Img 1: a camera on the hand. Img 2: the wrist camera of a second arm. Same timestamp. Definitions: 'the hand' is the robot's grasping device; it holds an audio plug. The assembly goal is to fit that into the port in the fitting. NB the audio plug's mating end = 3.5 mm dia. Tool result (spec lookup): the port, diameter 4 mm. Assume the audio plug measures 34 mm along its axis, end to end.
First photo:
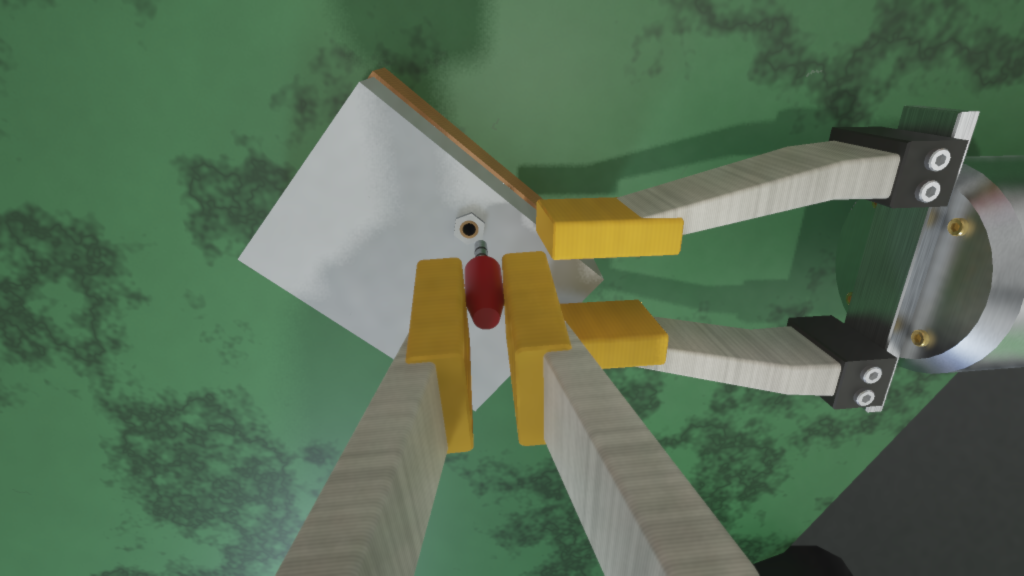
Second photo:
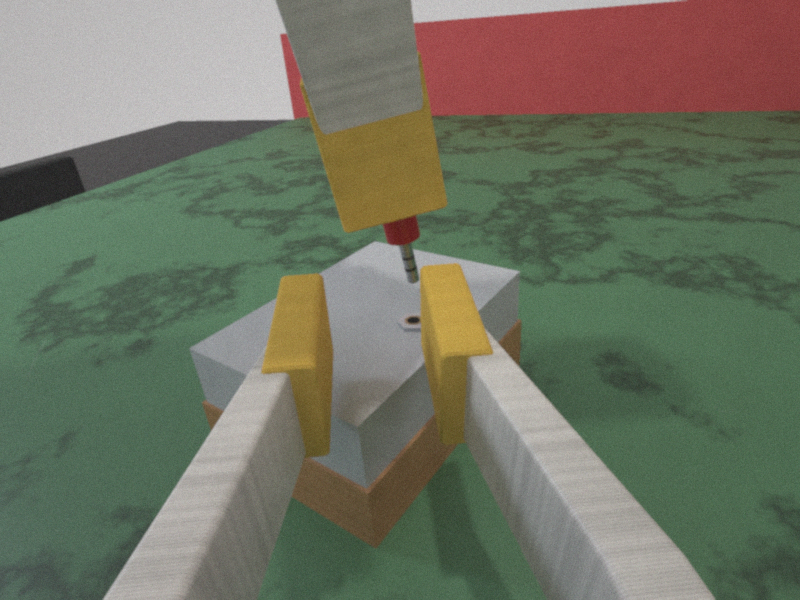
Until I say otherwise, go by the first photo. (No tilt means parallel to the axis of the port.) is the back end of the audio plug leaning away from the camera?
yes

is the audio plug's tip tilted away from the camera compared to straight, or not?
no

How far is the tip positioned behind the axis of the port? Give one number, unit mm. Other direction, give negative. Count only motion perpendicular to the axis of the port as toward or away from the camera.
-0.9

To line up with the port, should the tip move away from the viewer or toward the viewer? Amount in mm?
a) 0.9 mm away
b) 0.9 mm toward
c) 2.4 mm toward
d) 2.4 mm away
a

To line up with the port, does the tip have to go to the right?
no

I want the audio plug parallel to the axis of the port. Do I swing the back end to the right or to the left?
left

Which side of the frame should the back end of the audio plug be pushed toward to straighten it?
Left
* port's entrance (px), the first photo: [469, 229]
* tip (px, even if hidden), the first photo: [480, 244]
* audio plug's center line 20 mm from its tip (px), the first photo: [483, 284]
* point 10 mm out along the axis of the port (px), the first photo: [468, 240]
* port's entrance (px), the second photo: [413, 320]
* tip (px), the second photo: [414, 281]
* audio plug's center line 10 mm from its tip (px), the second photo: [406, 250]
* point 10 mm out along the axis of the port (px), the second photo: [411, 291]
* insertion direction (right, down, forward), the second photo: [0.07, 0.87, 0.48]
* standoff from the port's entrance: 14.9 mm
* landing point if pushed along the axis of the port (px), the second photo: [417, 326]
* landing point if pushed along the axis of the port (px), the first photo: [480, 227]
